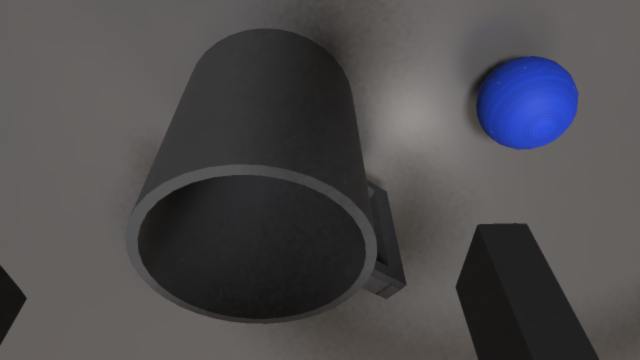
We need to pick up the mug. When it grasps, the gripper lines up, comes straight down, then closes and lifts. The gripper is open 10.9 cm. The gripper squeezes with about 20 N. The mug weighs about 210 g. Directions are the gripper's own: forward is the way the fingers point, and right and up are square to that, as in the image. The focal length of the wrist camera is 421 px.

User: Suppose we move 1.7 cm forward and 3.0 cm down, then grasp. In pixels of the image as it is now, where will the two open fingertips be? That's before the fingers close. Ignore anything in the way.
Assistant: [82, 277] and [426, 268]

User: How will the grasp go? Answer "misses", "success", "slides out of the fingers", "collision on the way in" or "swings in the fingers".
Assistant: misses
